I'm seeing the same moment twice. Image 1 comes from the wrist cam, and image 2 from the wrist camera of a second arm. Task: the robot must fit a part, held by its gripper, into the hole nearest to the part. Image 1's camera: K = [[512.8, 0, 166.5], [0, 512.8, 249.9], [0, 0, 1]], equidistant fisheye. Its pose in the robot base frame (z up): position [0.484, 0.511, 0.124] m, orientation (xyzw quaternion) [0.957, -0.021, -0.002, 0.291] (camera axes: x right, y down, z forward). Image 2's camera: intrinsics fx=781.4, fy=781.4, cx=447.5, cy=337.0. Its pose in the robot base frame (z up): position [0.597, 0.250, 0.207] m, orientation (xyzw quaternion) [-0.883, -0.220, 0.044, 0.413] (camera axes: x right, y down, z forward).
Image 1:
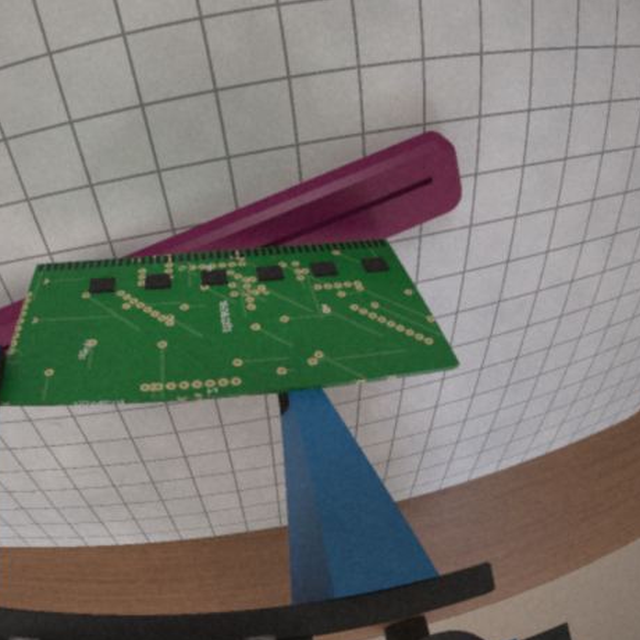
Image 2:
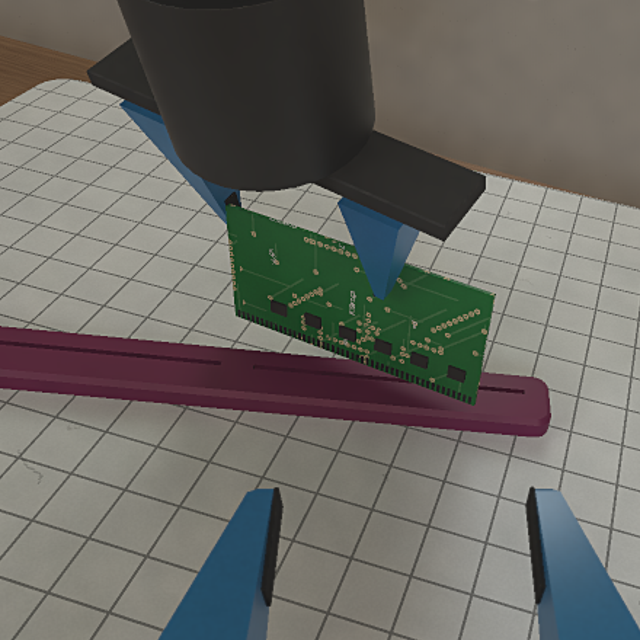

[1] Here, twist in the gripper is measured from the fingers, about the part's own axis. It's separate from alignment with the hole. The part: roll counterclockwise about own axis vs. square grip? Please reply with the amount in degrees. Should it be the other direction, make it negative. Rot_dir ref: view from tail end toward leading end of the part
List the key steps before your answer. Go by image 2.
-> Across its leading end, its midline runs from (242, 317) to (468, 402)
Square in the fingers, that would run from (251, 309) to (461, 412)
So it's rolled about 7° counterclockwise
=> 7
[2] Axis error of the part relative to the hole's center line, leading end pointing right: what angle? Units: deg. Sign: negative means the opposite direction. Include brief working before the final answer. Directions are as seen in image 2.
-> Leading end at (351, 358)
30 mm back along its center line: (353, 293)
If it were straight, that would be at (353, 293)
The difference has a component of 0.0 px right
At about 2.96 px/mm, that's 0.0 / 2.96 = 0.0 mm
Its tail end leans asin(0.0 / 30) = 0° that way
=> 0
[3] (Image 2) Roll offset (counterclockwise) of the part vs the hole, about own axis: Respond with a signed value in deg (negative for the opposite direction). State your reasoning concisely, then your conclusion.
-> Across its leading end, its midline runs from (242, 317) to (468, 402)
Matched to the hole, that would run from (223, 346) to (477, 370)
So it's rolled about 21° clockwise
=> -21
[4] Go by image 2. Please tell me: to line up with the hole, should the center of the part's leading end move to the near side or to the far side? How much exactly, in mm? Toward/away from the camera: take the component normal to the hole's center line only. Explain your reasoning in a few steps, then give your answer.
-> Image 2: leading end at (351, 358), hole at (390, 379)
Image 1: leading end at (214, 253), hole at (272, 245)
Let g be the gap along the axis, d the offset away from image 2's camera, and s the offset to the right in image 2
s ≈ -14.5 mm
In image 2 it looks 6.6 mm out along the axis: 0.71 g + 0.7 d + 0.02 s = 6.6
In image 1 it looks -2.7 mm out along the axis: 0.58 g - 0.81 d - 0.12 s = -2.7
Solving: g = 2.5 mm, d = 7.3 mm
=> near side, 7.3 mm
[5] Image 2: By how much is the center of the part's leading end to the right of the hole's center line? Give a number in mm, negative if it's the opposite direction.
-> -14.5
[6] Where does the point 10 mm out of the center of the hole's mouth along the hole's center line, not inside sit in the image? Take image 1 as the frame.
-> (278, 266)
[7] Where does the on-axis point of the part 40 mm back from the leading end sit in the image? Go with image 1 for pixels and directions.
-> (230, 361)
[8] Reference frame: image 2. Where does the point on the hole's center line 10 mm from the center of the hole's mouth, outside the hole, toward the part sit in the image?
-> (391, 359)
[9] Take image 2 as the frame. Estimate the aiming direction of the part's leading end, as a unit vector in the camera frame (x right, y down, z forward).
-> [-0.10, 0.75, 0.65]
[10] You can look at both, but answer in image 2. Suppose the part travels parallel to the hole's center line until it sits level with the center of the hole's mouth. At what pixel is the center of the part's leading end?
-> (351, 363)
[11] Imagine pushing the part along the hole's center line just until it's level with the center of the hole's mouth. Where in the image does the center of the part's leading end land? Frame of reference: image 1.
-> (213, 247)
